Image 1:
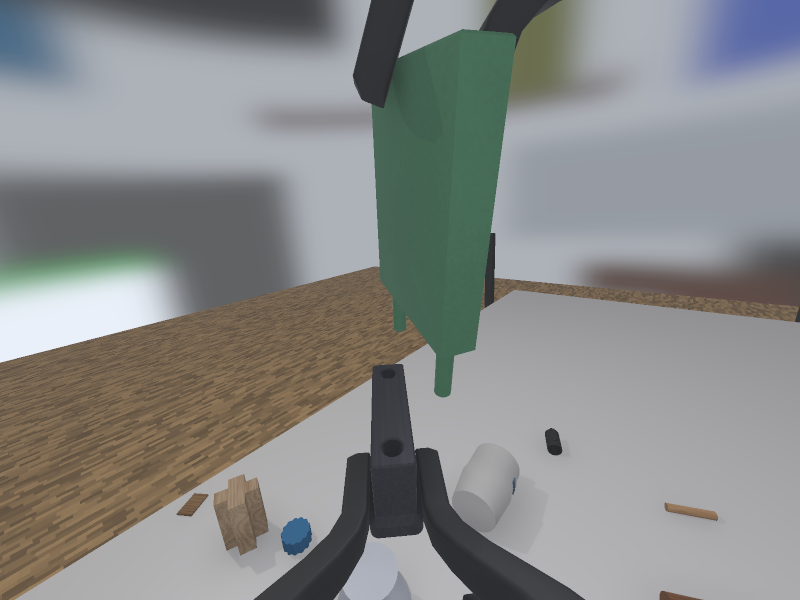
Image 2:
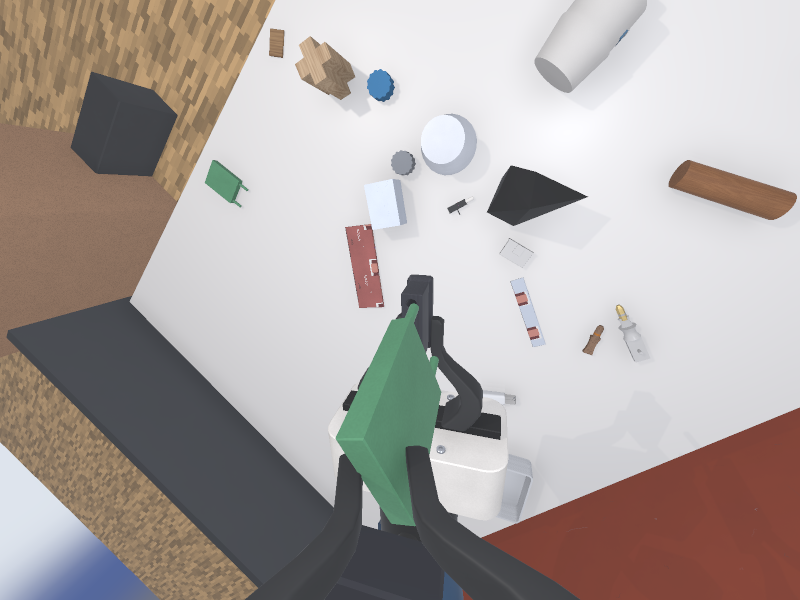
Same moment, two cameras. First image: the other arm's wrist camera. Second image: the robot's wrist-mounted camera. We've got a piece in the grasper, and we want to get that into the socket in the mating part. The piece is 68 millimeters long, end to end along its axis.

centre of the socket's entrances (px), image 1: (390, 404)
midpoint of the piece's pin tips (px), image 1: (418, 356)
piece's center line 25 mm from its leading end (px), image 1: (419, 277)
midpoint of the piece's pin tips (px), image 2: (425, 333)
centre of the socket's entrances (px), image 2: (411, 331)
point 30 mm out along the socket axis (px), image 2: (394, 367)
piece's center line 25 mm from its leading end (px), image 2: (412, 373)
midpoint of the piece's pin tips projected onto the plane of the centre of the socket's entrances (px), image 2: (429, 322)
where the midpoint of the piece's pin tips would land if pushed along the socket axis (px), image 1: (418, 388)

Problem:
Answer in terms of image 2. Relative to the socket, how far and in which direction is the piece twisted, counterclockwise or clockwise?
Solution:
It's twisted 17° counterclockwise.

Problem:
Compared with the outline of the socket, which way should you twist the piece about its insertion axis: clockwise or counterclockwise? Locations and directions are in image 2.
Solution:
Twist it clockwise.

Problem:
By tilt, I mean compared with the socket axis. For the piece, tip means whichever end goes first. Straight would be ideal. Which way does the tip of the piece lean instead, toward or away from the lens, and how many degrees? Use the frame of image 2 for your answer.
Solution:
Toward the lens, 6°

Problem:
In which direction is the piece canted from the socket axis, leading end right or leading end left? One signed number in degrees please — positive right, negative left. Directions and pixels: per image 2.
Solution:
-3

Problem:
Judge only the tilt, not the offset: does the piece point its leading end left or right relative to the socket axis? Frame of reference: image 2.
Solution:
left

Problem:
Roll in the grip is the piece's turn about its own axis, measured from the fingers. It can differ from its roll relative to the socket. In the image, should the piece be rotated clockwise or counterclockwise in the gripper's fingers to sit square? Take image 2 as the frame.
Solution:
clockwise

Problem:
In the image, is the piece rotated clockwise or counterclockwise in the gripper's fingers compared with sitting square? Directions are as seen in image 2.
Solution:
counterclockwise

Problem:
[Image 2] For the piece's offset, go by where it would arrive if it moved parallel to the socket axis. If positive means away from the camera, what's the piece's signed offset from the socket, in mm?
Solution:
-8.6 mm
